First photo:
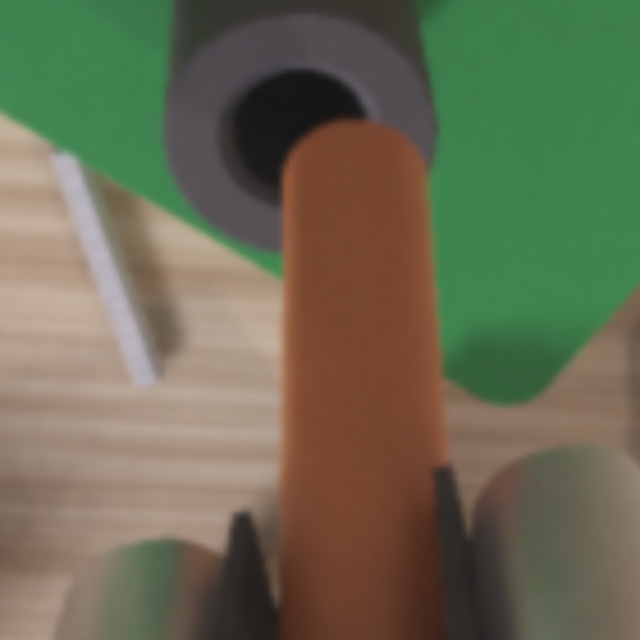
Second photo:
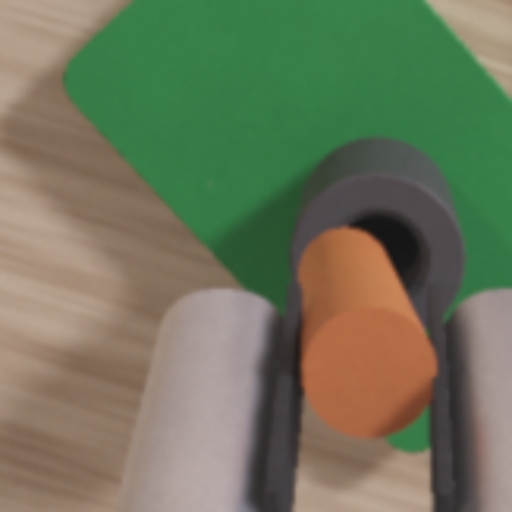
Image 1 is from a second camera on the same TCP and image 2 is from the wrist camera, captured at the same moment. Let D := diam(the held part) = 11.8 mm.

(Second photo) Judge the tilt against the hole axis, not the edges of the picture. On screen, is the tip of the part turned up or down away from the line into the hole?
down
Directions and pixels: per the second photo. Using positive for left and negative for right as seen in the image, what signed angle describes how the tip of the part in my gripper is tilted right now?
3°
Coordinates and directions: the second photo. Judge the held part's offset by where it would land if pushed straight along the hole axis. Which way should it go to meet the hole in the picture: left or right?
Right
